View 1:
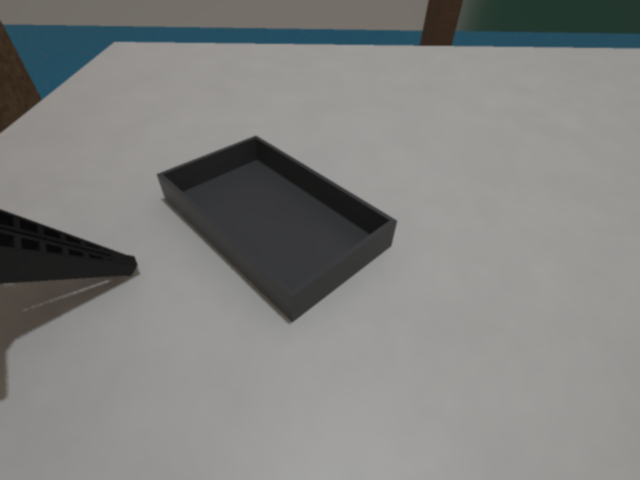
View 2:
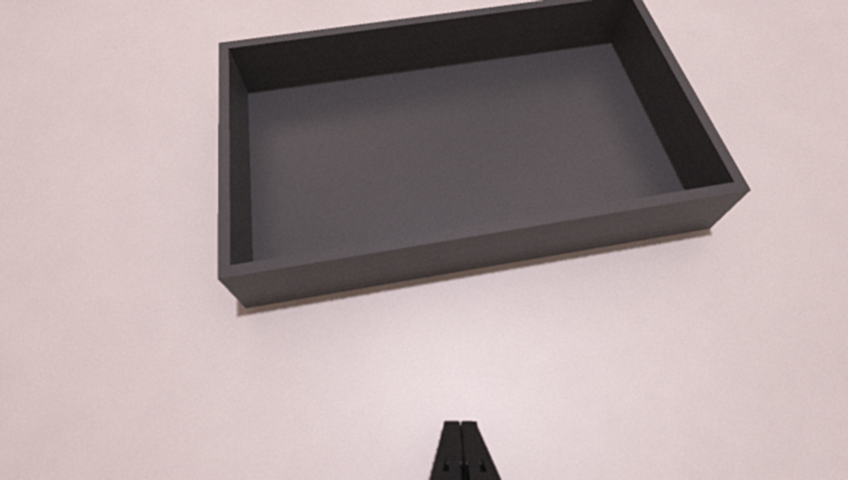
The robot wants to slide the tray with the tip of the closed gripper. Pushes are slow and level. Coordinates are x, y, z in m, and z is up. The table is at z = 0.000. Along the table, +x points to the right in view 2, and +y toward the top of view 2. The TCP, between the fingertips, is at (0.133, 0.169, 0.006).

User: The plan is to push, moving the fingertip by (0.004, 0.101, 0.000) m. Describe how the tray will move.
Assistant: It slides along with almost no turn.

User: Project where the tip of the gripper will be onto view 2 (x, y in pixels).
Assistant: (461, 168)

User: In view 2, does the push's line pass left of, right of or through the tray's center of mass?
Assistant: Through it
